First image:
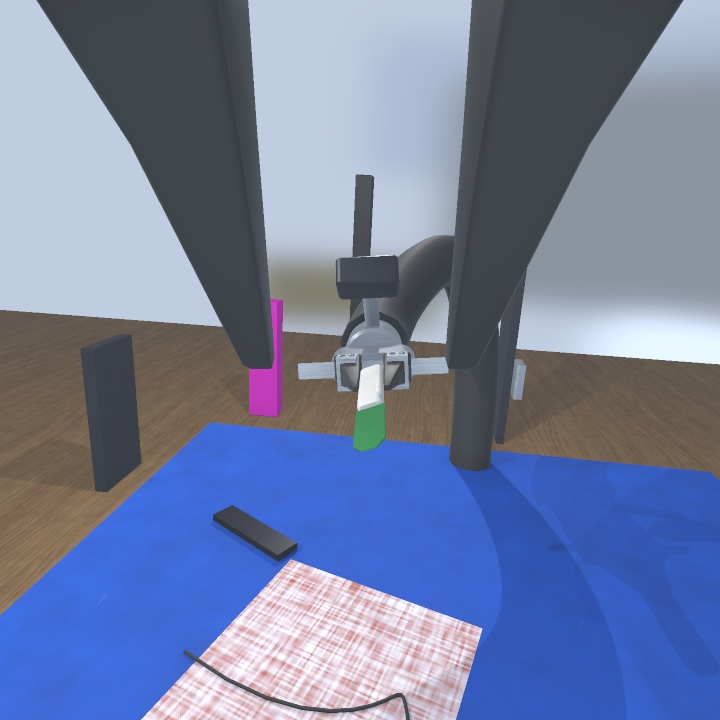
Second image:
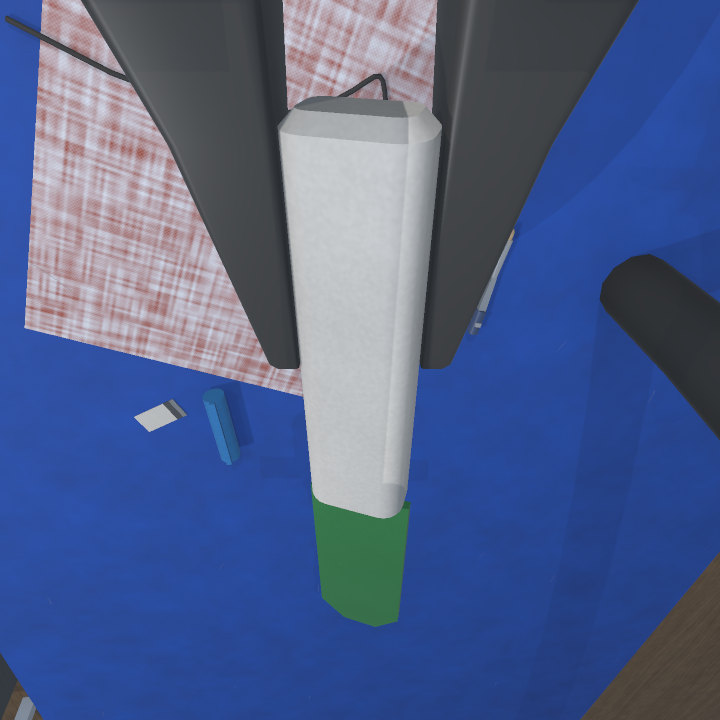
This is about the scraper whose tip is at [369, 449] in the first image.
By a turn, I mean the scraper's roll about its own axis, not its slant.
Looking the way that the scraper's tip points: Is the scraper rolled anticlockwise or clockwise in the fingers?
clockwise
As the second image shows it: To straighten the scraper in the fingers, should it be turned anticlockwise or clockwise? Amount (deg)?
17 deg anticlockwise
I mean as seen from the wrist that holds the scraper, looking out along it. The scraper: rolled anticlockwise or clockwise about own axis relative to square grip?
clockwise
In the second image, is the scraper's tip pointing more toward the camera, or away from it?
away
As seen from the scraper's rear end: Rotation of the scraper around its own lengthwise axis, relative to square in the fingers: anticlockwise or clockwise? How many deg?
17 deg clockwise
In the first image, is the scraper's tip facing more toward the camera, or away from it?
toward
